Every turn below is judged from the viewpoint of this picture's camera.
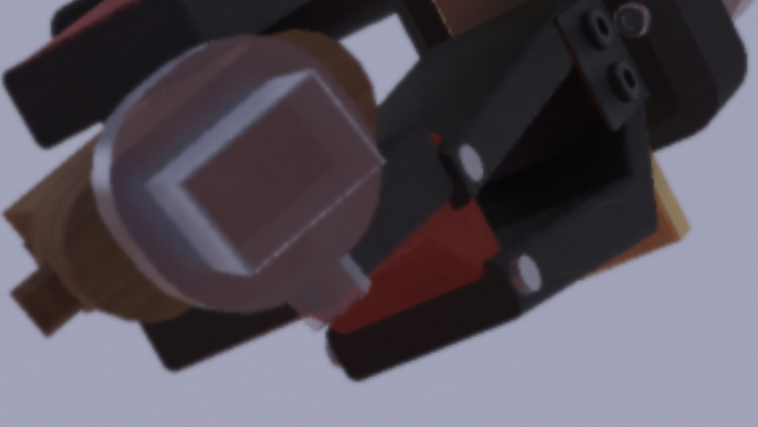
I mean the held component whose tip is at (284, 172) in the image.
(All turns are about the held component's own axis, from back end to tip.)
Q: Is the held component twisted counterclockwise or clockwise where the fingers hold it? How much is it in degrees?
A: Counterclockwise, 10°
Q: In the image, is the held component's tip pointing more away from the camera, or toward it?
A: Toward
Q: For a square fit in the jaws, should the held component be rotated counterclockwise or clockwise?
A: Clockwise
